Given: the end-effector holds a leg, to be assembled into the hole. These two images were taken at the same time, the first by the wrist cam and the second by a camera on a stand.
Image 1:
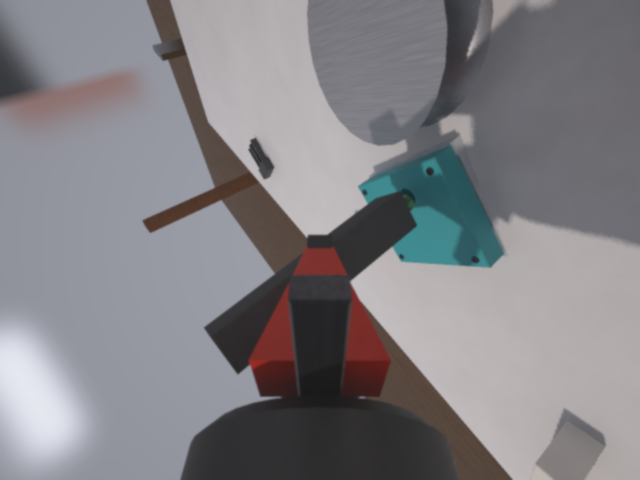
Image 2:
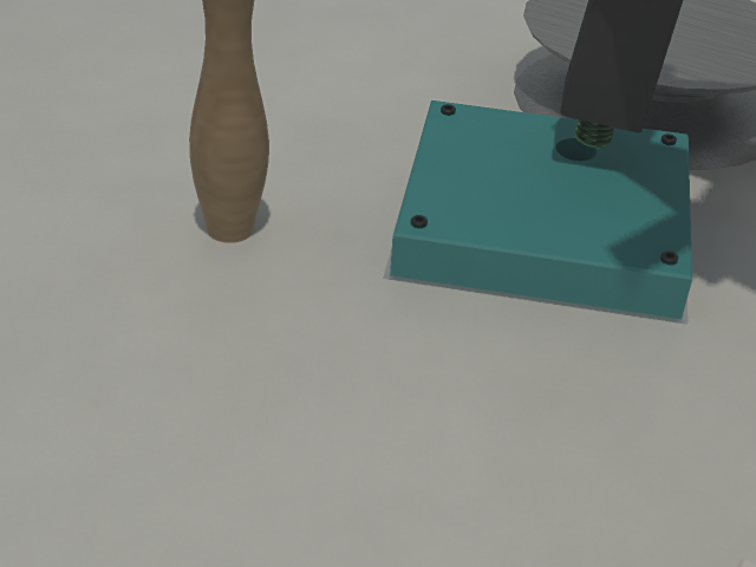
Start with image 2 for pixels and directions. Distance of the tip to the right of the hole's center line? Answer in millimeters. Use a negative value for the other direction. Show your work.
Tip at [592, 138], hole at [576, 149]
Gap along the axis ≈ 4.8 mm
Pushed straight in, it lands at [589, 154]
Its miss has a component of 13.8 px to the right
Scale that way ≈ 3.83 px/mm
Offset = 13.8 / 3.83 = 3.6 mm
=> 3.6

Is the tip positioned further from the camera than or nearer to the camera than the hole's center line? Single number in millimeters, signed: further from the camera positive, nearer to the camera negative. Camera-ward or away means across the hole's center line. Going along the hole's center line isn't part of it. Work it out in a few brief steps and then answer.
Image 2: tip at [592, 138], hole at [576, 149]
Image 1: tip at [407, 202], hole at [407, 197]
Let g be the gap along the axis, d the offset away from image 2's camera, and s the offset to the right in image 2
s ≈ 3.6 mm
In image 2 it looks 3.4 mm out along the axis: 0.84 g + 0.54 d = 3.4
In image 1 it looks 2.2 mm across the axis (down is positive): -0.95 d + 0.32 s = 2.2
Solving: g = 4.8 mm, d = -1.1 mm
=> -1.1

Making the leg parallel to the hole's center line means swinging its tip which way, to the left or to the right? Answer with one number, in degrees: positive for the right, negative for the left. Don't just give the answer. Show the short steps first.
Tip at [592, 138]
30 mm back along its center line: [623, 36]
If it were straight, that would be at [611, 35]
The difference has a component of 11.9 px to the right
At about 4.13 px/mm, that's 11.9 / 4.13 = 2.9 mm
Its rear end leans asin(2.9 / 30) = 6° that way, so its tip points to the left
=> 6

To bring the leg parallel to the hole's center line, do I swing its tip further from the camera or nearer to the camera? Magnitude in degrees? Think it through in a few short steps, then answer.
If it were straight, the leg would be seen about 58° from end-on
It's seen about 60° from end-on
Its rear end leans 60 - 58 = 2° further from the camera, so its tip points nearer to the camera
=> Further, 2°
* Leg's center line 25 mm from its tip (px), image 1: [377, 225]
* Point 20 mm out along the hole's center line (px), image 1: [383, 215]
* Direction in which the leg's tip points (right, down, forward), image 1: [0.73, -0.53, 0.43]
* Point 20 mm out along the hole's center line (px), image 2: [587, 83]
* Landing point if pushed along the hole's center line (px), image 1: [412, 198]

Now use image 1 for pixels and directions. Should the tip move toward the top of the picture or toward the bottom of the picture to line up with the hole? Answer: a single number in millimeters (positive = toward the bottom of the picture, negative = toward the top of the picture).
-2.3

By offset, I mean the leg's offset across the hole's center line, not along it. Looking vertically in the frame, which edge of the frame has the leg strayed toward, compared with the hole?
The bottom edge

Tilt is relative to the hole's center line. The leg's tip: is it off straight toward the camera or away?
Away, by 6°.

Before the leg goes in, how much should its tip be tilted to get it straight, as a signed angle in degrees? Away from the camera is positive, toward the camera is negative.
-6°
